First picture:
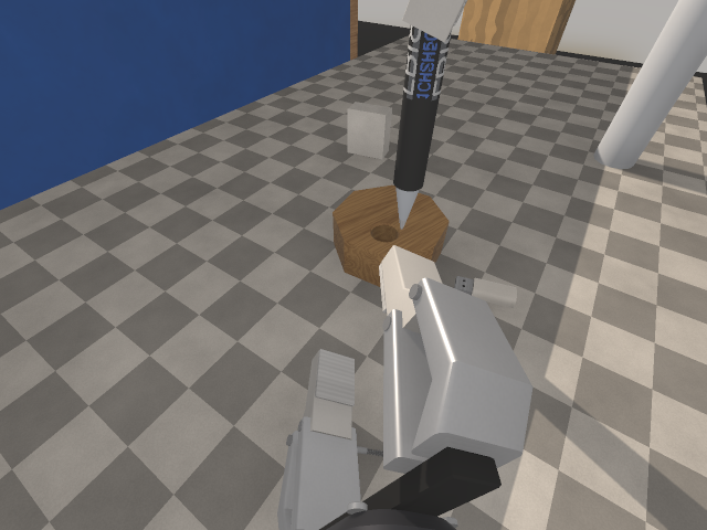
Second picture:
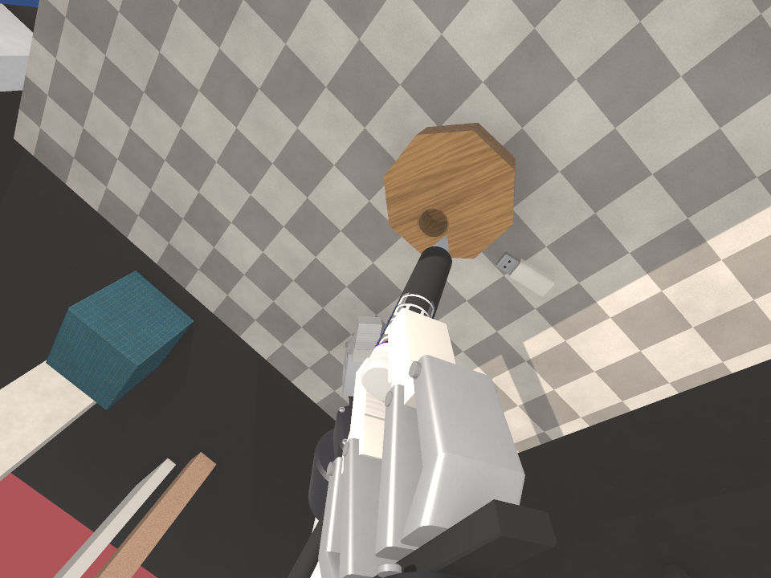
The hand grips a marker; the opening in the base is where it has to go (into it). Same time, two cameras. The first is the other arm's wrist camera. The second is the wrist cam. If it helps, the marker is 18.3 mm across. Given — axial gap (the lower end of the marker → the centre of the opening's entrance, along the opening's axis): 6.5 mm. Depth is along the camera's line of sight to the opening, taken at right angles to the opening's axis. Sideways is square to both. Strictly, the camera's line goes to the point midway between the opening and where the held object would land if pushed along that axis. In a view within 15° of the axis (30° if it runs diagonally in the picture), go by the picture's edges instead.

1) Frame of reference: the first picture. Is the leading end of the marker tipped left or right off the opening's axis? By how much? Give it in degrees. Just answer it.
0°
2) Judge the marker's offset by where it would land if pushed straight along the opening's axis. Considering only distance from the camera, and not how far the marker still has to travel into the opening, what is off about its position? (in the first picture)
It is too close to the camera
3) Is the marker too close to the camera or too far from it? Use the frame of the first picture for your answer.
Too close
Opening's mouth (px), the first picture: (384, 232)
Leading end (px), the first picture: (401, 228)
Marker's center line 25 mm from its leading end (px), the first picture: (406, 198)
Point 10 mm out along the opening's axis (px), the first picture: (385, 221)
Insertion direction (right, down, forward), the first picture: [-0.01, 0.70, 0.71]
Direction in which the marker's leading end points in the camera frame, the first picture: [-0.01, 0.70, 0.72]
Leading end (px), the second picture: (445, 236)
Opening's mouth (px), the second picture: (432, 224)
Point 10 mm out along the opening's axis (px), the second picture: (429, 229)
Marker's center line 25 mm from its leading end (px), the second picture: (439, 253)
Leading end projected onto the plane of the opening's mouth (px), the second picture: (447, 233)
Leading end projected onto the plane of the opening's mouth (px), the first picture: (400, 235)
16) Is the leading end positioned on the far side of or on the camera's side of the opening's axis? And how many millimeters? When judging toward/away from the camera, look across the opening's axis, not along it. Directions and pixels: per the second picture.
1.5 mm to the far side
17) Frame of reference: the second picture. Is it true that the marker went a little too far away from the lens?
Yes
